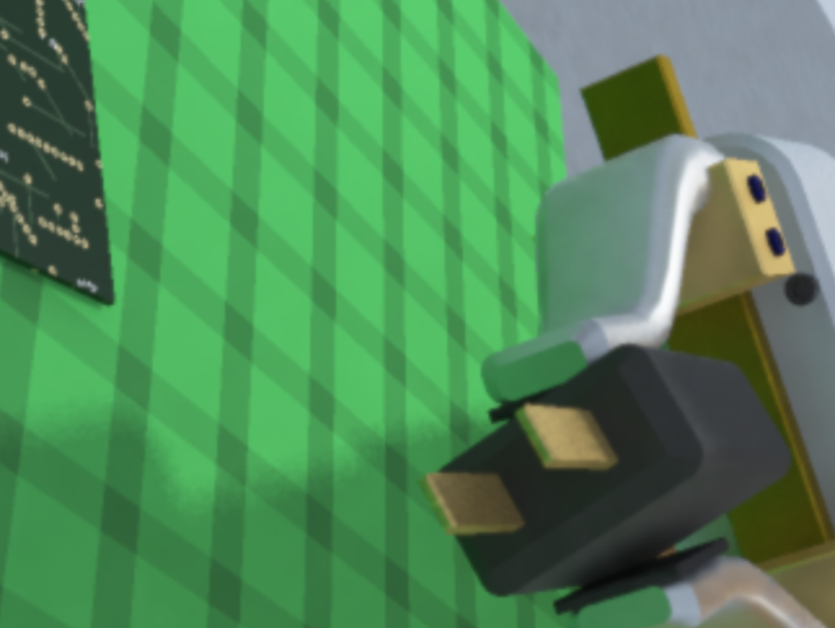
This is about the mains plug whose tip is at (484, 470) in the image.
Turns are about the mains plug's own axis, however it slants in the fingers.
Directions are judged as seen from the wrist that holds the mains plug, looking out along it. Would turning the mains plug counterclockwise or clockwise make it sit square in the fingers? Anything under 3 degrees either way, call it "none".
counterclockwise

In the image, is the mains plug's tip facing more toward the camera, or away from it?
toward
